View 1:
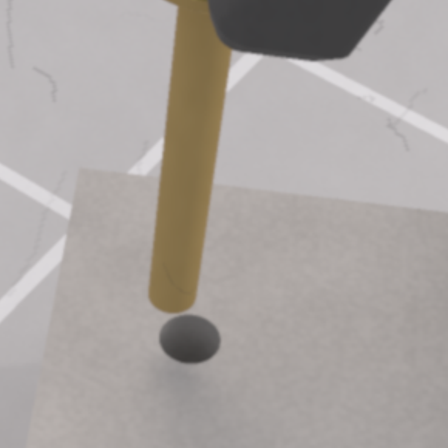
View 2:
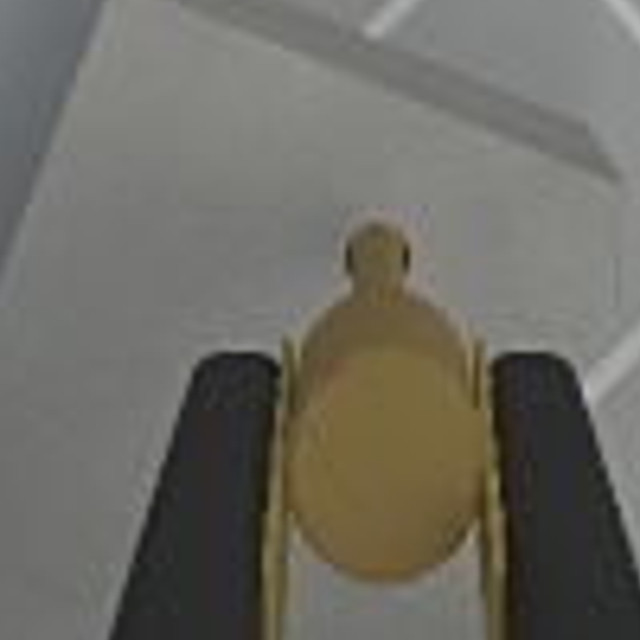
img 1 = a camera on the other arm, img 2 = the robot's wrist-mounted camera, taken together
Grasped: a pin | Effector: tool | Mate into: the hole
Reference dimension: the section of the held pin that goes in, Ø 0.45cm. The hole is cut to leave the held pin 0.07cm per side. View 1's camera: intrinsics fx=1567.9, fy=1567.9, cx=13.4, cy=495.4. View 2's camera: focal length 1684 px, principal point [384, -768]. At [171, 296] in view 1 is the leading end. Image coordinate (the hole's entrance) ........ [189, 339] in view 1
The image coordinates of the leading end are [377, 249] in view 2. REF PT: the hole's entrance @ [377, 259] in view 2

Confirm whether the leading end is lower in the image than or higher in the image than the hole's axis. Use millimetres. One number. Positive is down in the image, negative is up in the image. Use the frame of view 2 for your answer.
-2.4
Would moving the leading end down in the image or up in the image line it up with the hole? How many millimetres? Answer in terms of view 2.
2.4 mm down
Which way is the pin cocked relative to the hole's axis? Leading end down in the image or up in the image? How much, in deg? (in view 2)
0°
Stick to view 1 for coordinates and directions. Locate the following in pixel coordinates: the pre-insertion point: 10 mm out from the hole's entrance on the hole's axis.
[200, 272]
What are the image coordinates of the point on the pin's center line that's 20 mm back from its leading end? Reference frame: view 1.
[191, 140]
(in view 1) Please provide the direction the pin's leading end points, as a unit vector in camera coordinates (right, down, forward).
[0.01, 0.53, 0.85]
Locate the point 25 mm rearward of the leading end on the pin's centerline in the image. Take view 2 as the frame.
[380, 331]
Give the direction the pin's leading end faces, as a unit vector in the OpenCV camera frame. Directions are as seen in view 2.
[-0.01, 0.33, 0.95]
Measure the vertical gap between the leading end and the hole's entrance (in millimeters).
7.1
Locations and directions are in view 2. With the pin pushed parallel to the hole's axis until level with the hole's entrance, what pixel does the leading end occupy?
[377, 230]
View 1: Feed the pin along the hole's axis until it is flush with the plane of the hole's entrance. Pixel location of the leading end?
[165, 342]
